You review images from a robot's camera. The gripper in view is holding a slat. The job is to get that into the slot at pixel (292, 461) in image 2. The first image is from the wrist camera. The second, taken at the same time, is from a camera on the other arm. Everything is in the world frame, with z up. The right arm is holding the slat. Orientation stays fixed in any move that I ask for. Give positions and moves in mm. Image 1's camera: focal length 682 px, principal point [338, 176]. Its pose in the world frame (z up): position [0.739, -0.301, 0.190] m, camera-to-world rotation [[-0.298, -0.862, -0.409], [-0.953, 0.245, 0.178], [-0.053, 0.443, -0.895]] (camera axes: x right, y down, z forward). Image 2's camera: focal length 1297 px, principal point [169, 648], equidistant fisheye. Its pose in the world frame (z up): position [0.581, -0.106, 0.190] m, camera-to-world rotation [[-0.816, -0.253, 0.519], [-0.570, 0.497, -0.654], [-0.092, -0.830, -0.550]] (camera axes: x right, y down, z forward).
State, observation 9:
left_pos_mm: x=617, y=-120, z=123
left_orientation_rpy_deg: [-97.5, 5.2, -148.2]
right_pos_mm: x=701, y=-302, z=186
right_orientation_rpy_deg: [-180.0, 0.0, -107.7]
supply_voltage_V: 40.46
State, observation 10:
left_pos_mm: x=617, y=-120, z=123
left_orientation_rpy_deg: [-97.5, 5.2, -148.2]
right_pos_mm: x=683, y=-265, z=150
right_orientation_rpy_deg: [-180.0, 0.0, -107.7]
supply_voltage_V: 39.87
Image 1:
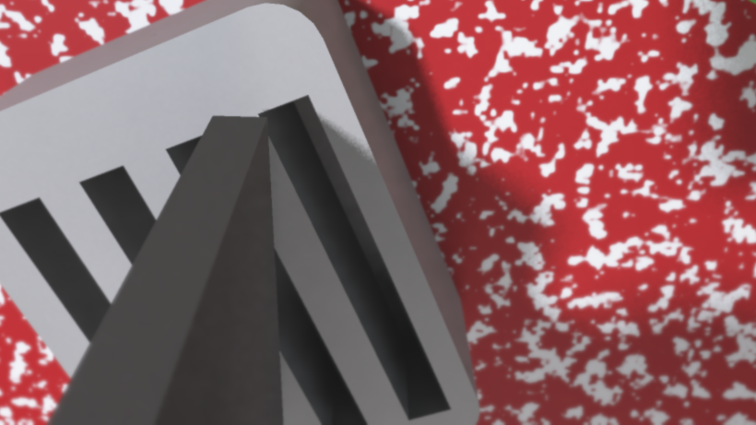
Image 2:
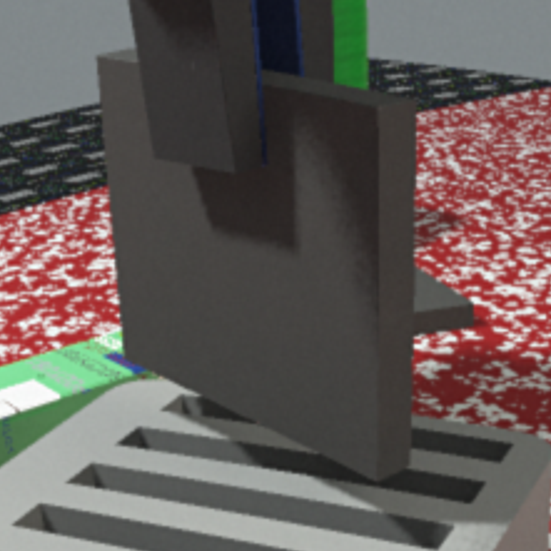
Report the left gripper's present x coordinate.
617 mm
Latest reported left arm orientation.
[-97.5, 5.2, -148.2]
